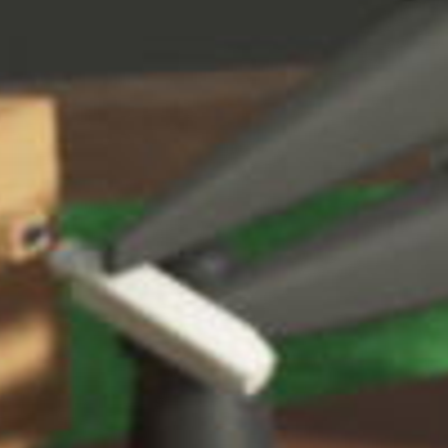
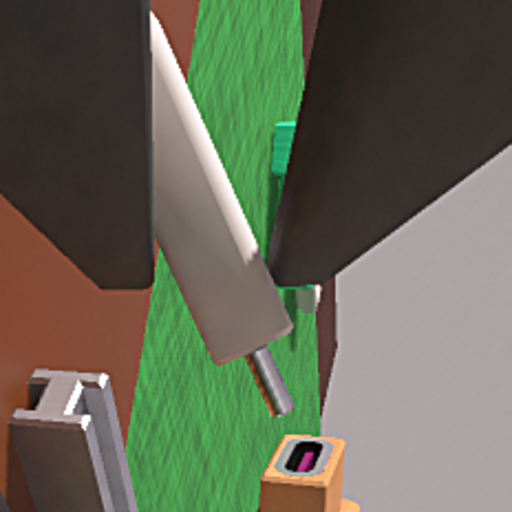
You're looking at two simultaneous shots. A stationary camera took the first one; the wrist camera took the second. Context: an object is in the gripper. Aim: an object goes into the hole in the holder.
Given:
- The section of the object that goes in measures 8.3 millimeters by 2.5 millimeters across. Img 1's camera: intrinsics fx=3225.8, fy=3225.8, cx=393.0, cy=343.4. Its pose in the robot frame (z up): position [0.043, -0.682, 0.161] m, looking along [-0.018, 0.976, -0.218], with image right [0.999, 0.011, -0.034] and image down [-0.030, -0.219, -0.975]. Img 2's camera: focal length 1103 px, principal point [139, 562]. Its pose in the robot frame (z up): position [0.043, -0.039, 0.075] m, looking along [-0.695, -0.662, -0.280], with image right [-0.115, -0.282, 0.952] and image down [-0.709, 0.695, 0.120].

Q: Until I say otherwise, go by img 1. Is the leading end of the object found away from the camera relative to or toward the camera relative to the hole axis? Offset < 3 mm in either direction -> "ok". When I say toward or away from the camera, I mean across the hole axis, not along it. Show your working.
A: Img 1: tip at [57, 250], hole at [31, 235]
Img 2: tip at [281, 410], hole at [304, 456]
Let g be the gap along the axis, d the offset away from img 1's camera, and s the offset downward in img 1
s ≈ 2.5 mm
In img 1 it looks 4.6 mm out along the axis: 0.91 g + 0.42 d = 4.6
In img 2 it looks 4.6 mm out along the axis: 0.93 g - 0.35 d + 0.13 s = 4.6
Solving: g = 4.8 mm, d = 0.5 mm
Final answer: ok
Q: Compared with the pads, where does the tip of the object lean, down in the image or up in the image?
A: Up
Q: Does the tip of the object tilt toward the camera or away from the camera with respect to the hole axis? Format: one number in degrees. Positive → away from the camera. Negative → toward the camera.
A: 0
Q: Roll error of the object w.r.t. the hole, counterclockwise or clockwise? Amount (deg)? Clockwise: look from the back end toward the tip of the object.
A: 17 degrees counterclockwise
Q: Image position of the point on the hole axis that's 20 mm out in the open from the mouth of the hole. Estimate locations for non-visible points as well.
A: [137, 238]
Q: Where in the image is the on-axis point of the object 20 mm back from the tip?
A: [149, 307]
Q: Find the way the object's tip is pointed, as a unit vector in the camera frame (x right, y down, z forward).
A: [-0.82, -0.50, 0.26]
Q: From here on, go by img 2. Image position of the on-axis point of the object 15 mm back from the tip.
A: [219, 272]
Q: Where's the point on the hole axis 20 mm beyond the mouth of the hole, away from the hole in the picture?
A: [314, 259]
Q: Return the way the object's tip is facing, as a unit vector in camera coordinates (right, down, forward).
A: [0.44, 0.88, 0.20]
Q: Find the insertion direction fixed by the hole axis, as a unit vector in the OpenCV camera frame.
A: [0.02, 0.89, 0.46]
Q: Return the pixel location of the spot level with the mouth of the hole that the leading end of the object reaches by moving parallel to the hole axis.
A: [280, 454]
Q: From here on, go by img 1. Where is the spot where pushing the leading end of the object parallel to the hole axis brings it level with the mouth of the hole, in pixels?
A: [32, 249]
